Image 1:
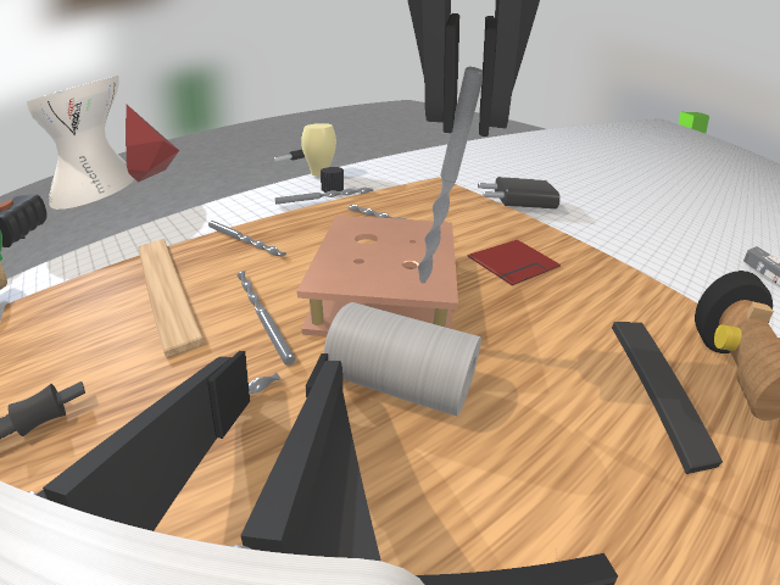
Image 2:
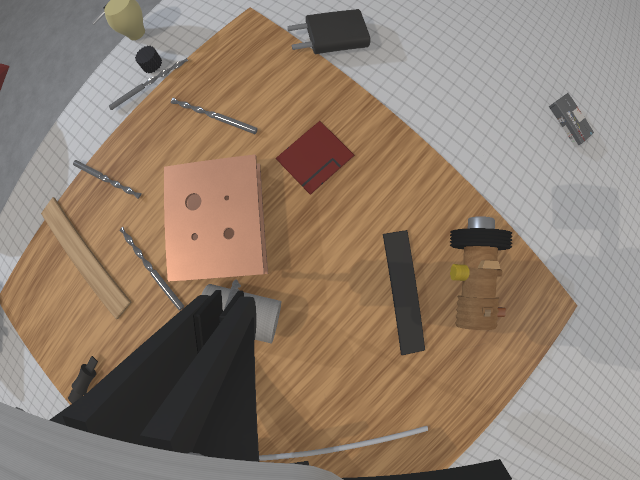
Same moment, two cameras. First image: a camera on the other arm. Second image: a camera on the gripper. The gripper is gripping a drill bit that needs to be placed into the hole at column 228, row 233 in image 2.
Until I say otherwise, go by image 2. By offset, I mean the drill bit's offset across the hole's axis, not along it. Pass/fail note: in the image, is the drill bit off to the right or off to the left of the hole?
Off to the right

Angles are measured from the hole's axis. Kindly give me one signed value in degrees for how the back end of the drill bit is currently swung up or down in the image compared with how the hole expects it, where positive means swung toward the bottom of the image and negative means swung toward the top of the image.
+11°

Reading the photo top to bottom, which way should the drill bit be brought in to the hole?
Toward the top

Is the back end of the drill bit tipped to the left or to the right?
right

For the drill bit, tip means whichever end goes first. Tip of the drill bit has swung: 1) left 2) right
1
